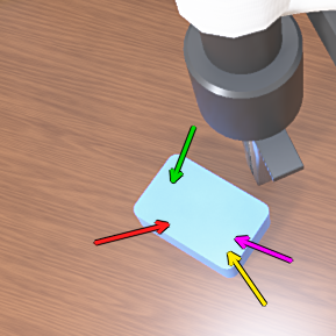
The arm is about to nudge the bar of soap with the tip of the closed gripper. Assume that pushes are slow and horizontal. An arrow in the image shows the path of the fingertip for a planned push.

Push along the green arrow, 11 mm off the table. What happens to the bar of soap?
It slides, and turns counterclockwise by about 25° (seen from above).

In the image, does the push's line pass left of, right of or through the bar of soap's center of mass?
Left of it

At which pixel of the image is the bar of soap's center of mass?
[203, 215]

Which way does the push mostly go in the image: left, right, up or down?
down
